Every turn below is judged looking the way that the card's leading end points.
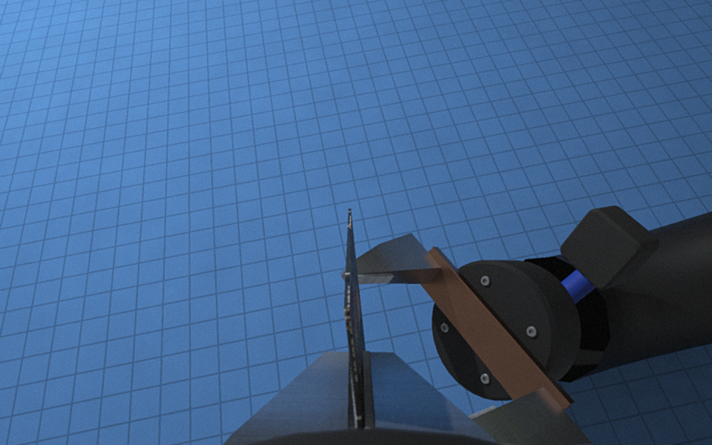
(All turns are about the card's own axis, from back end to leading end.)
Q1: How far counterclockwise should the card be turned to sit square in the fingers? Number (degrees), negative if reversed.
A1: -7
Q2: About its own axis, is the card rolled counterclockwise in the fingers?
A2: Yes
